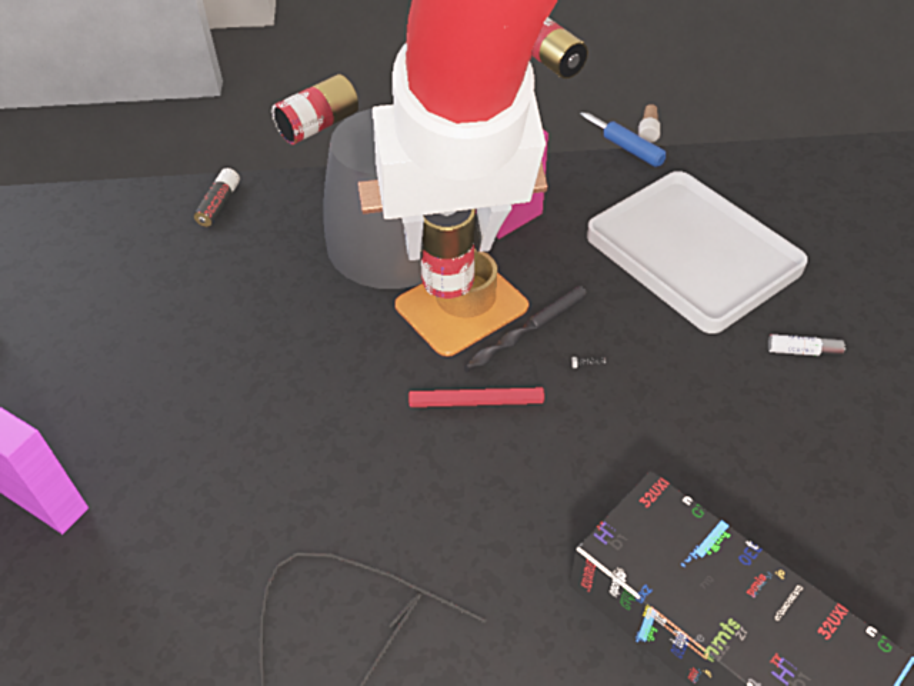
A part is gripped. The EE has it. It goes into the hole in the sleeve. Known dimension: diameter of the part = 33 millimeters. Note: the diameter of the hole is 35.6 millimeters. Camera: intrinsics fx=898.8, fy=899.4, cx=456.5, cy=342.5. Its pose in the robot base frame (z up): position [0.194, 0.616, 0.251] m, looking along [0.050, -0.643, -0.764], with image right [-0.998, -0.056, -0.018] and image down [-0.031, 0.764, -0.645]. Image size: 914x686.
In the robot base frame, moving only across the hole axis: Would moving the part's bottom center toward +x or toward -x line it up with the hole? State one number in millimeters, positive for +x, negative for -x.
-10.7

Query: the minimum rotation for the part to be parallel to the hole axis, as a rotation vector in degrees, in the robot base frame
[2, 1, 0]

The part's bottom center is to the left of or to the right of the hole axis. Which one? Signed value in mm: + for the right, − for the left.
-11.5

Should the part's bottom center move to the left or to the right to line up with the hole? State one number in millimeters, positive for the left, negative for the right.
-11.5

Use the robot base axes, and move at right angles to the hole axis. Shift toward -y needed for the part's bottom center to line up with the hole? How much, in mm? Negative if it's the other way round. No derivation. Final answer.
10.9

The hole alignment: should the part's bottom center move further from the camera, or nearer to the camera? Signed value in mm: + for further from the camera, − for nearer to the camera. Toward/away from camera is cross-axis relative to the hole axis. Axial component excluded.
10.1

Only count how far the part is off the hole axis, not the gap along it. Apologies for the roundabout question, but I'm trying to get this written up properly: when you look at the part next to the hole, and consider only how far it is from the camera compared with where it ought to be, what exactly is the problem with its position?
It's too close to the camera

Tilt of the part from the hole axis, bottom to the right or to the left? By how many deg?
Left, 0.7 degrees

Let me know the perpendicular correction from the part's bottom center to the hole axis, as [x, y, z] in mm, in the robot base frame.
[-10.7, -10.9, 0.0]

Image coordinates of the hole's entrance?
[465, 269]

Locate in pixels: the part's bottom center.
[448, 279]

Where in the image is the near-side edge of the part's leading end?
[448, 298]

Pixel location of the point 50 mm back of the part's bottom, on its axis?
[447, 222]

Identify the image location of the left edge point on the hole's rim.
[438, 270]

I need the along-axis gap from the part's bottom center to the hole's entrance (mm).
1.6 mm

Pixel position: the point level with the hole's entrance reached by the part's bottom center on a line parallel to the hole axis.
[448, 281]
